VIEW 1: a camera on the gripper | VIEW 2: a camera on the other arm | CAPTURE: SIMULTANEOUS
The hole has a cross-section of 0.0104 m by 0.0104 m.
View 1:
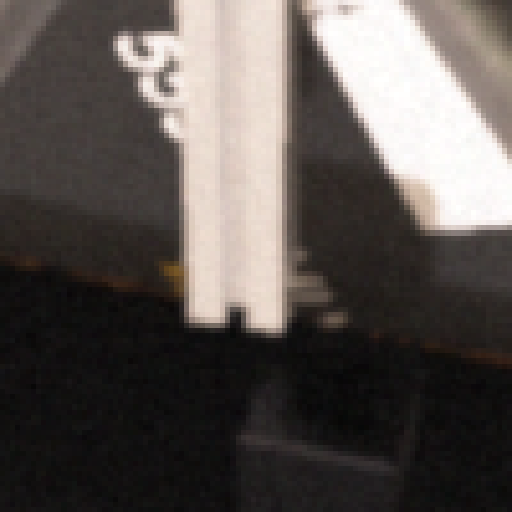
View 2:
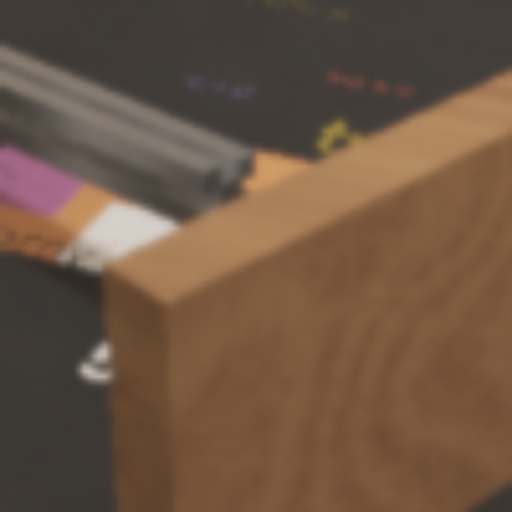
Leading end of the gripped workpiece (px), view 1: (243, 290)
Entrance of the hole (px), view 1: (333, 389)
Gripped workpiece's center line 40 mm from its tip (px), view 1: (239, 32)
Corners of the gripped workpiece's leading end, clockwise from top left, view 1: (206, 250), (296, 261), (282, 330), (190, 319)
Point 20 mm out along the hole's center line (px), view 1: (340, 290)
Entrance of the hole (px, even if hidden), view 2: (357, 196)
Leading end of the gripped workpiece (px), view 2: (230, 195)
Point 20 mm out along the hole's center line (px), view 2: (259, 144)
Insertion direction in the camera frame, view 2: [0.74, 0.41, -0.54]
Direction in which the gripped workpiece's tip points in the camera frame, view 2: [0.76, 0.34, -0.55]
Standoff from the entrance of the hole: 14.1 mm
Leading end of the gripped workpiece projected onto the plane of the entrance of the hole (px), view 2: (300, 234)
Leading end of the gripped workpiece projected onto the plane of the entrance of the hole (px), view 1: (243, 359)

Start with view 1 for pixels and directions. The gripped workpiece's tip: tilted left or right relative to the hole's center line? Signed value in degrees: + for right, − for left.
1.1

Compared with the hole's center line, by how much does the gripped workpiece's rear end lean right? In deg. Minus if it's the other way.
-1.1

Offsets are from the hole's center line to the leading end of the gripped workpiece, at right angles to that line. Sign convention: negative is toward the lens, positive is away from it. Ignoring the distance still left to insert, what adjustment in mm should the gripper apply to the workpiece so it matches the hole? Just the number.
-3.6

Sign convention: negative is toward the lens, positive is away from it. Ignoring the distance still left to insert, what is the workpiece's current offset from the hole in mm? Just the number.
3.6

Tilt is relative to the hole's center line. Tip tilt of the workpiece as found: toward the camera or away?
As found, the tip is tilted 4.3° toward the camera.

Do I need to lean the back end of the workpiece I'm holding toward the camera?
Yes.

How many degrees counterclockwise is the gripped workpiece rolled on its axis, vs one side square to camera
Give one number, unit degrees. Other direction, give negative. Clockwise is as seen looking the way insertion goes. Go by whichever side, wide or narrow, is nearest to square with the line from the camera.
-10.1

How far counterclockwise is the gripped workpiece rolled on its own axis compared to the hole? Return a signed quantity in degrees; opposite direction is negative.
4.5

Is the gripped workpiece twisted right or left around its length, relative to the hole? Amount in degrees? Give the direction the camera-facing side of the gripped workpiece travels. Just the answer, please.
Right, 4.5°
